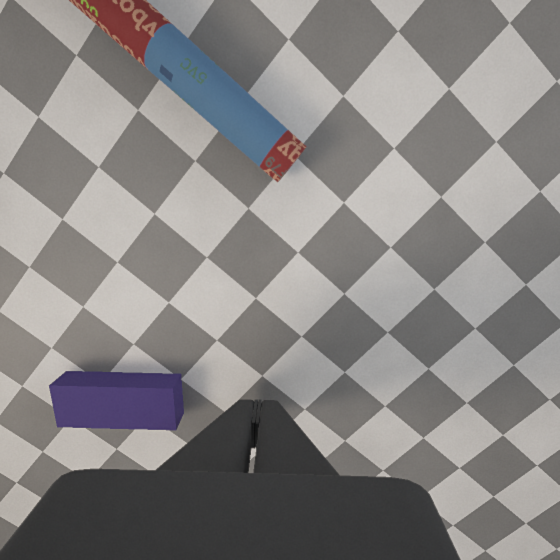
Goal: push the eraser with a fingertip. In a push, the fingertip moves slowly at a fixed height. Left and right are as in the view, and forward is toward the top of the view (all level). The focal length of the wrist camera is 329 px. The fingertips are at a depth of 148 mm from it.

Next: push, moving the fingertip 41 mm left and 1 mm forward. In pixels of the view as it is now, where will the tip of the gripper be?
(167, 409)

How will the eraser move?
It slides along with almost no turn.

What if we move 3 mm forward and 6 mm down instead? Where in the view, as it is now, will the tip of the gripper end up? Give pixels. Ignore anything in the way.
(259, 398)

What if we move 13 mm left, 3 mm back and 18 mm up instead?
(222, 446)
